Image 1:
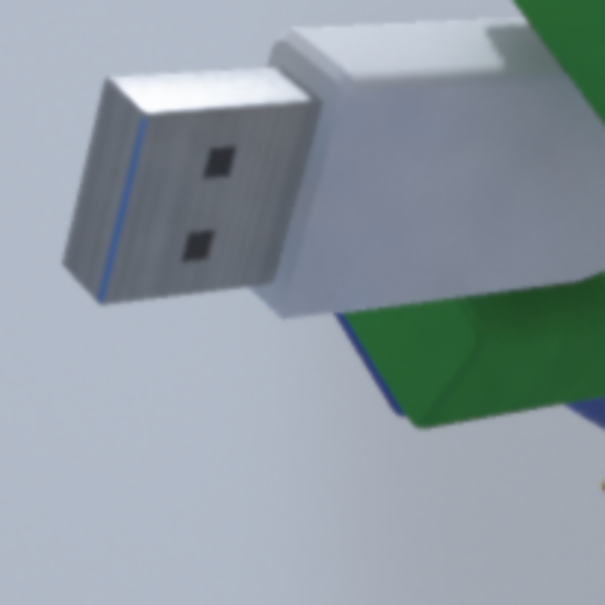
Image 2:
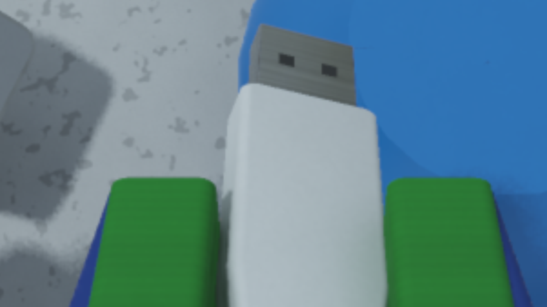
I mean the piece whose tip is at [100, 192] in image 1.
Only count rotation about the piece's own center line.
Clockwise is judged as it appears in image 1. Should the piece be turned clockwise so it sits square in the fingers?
yes
